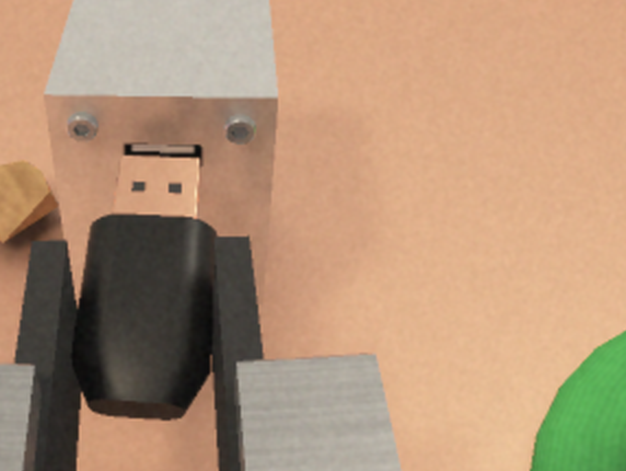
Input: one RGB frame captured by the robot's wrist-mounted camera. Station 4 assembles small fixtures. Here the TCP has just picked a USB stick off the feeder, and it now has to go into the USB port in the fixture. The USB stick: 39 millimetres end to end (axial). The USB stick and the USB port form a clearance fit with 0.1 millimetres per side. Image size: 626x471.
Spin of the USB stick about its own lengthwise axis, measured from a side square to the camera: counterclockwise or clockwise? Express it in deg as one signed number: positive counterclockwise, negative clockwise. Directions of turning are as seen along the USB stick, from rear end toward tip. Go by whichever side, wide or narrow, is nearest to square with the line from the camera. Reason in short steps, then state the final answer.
Across its tip, its midline runs from (121, 163) to (200, 166)
Square to the camera, that would run from (121, 160) to (200, 168)
So it's rolled about 6° counterclockwise
So: 6
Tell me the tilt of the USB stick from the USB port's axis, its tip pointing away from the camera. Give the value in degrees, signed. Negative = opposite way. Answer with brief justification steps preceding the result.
Tip at (160, 164)
30 mm back along its center line: (142, 348)
If it were straight, that would be at (145, 319)
The difference has a component of 34.4 px farther from the camera
At about 4.72 px/mm, that's 34.4 / 4.72 = 7.3 mm
Its rear end leans asin(7.3 / 30) = 14° that way, so its tip points closer to the camera
So: -14
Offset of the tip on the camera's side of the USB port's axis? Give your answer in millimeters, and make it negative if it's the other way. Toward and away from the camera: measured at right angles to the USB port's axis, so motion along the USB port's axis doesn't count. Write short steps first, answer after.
Tip at (160, 164), USB port at (162, 156)
Gap along the axis ≈ 4.0 mm
Pushed straight in, it lands at (162, 148)
Its miss has a component of 8.1 px closer to the camera
Scale that way ≈ 4.96 px/mm
Offset = 8.1 / 4.96 = 1.6 mm
So: 1.6
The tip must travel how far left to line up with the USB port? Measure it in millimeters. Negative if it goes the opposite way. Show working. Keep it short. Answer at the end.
Tip at (160, 164), USB port at (162, 156)
Gap along the axis ≈ 4.0 mm
Pushed straight in, it lands at (162, 148)
Its miss has a component of 1.1 px left
Scale that way ≈ 6.44 px/mm
Offset = 1.1 / 6.44 = 0.2 mm
So: -0.2
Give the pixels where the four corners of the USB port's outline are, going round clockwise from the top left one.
(122, 143), (202, 144), (202, 168), (124, 166)
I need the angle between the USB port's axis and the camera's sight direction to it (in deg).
40 degrees
